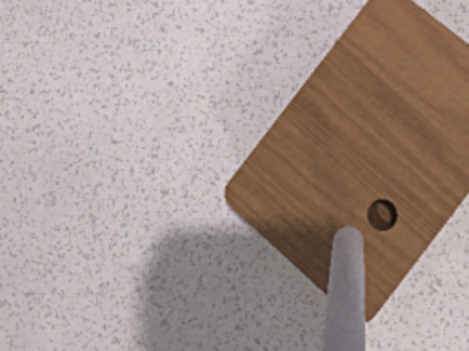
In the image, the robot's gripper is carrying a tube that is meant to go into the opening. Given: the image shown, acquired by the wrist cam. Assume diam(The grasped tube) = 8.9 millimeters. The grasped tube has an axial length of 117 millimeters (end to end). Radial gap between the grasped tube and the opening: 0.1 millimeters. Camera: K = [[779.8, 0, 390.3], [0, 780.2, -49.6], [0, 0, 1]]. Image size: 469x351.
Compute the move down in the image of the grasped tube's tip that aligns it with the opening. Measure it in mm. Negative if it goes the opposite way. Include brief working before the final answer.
Tip at [348, 241], opening at [382, 214]
Gap along the axis ≈ 1.2 mm
Pushed straight in, it lands at [349, 241]
Its miss has a component of 27.2 px down in the image
Scale that way ≈ 3.59 px/mm
Offset = 27.2 / 3.59 = 7.6 mm
Answer: -7.6
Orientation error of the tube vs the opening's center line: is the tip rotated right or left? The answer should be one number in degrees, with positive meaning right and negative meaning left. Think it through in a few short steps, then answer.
Tip at [348, 241]
50 mm back along its center line: [345, 312]
If it were straight, that would be at [299, 285]
The difference has a component of 44.8 px right
At about 4.28 px/mm, that's 44.8 / 4.28 = 10.5 mm
Its tail end leans asin(10.5 / 50) = 12° that way, so its tip points left
Answer: -12
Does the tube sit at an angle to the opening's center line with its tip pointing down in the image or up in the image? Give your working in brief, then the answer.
Tip at [348, 241]
50 mm back along its center line: [345, 312]
If it were straight, that would be at [299, 285]
The difference has a component of 26.2 px down in the image
At about 4.67 px/mm, that's 26.2 / 4.67 = 5.6 mm
Its tail end leans asin(5.6 / 50) = 6° that way, so its tip points up in the image
Answer: up
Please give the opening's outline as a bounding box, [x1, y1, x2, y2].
[367, 198, 397, 231]
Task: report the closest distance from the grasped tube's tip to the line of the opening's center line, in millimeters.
12.4 mm
